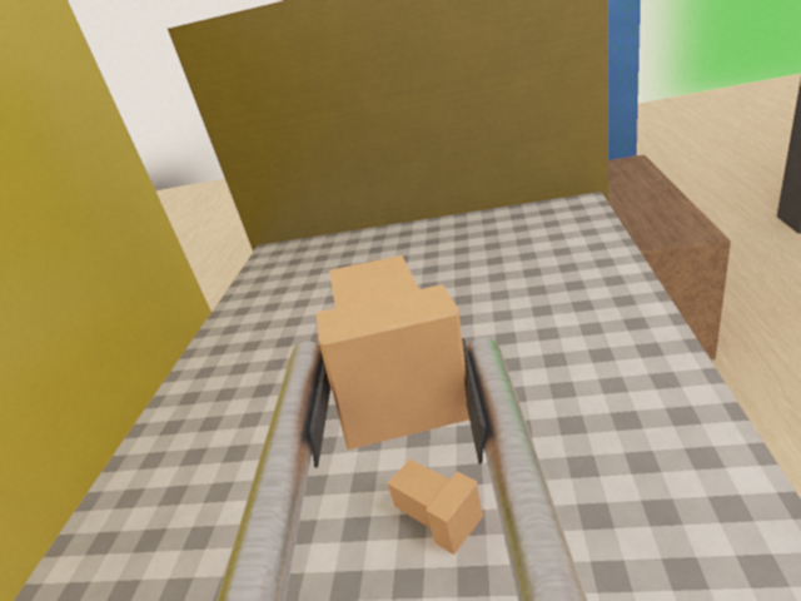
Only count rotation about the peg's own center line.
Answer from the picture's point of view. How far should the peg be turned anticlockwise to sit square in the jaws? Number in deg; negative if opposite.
-8
